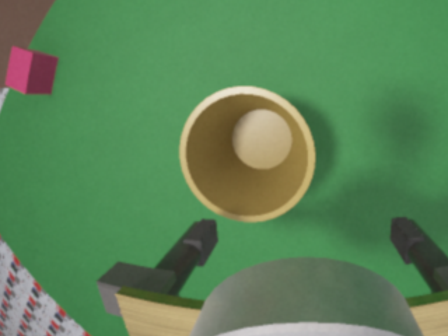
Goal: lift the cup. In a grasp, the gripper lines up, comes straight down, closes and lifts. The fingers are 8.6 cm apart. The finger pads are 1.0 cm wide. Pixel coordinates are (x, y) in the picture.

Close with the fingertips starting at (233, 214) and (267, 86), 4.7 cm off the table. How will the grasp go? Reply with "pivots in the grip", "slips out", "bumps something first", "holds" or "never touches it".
holds
